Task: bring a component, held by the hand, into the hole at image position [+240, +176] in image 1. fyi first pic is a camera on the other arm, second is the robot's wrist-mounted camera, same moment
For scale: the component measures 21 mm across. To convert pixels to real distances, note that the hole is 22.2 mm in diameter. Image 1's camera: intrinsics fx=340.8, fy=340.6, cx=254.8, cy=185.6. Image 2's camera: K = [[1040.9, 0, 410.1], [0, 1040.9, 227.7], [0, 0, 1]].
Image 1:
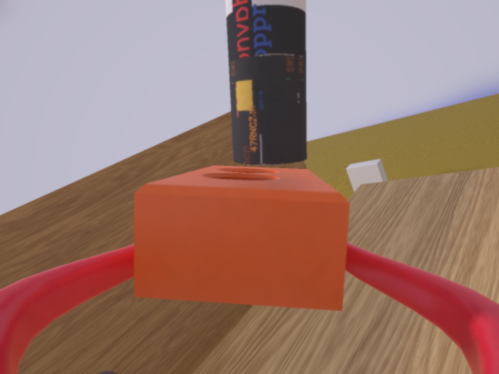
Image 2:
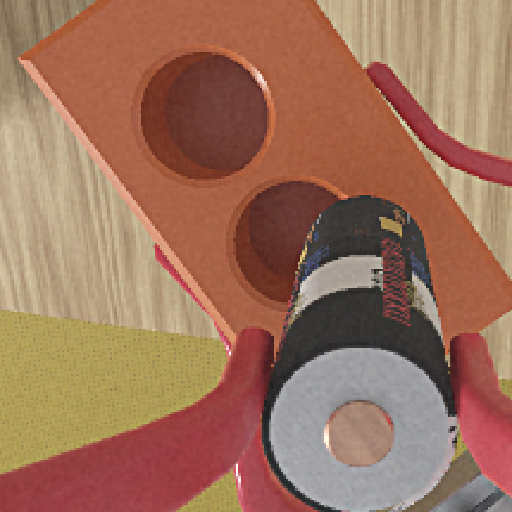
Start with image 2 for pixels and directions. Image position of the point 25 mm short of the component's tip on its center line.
[363, 300]

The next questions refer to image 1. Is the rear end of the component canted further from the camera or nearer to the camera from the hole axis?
Nearer

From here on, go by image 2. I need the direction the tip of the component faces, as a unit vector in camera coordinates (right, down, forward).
[-0.04, -0.24, 0.97]

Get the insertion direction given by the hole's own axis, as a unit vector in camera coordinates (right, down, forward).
[-0.04, -0.13, 0.99]

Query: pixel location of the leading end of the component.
[364, 255]

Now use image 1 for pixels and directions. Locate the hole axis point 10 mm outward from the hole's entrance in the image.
[241, 144]

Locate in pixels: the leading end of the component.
[270, 160]

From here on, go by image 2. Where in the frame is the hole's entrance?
[296, 244]

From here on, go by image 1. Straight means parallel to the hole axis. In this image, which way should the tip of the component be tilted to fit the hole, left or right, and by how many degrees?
Left, 4 degrees

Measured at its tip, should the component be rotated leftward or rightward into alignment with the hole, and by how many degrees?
Leftward, 4°

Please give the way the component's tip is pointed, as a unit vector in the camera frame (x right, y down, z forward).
[0.04, 0.98, 0.20]

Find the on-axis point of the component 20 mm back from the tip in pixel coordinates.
[268, 88]

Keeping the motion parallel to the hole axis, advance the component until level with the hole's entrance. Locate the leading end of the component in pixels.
[269, 179]

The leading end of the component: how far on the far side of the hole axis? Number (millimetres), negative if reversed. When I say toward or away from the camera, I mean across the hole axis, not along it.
-8.3

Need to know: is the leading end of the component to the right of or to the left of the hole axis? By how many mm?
8.7 mm right

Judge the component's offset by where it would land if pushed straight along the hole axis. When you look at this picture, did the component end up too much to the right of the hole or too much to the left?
right

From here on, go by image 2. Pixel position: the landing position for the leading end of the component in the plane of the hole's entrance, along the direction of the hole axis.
[364, 250]
